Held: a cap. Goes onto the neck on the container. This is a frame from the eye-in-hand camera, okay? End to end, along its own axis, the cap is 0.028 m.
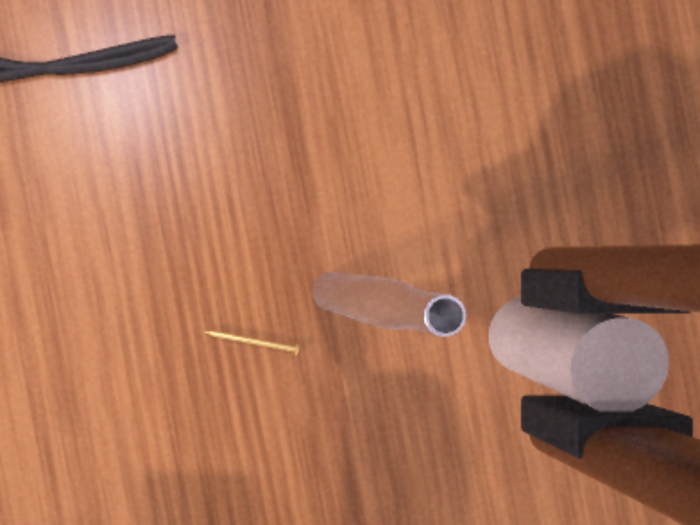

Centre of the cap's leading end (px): [527, 334]
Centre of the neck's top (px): [445, 315]
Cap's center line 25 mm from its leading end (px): [606, 361]
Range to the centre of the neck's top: 20.8 cm
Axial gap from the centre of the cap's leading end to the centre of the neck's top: 41.2 mm
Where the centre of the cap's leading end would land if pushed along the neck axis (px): [443, 316]
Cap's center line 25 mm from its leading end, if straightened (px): [606, 351]
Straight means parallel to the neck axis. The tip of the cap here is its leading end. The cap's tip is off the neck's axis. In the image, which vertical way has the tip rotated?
Up
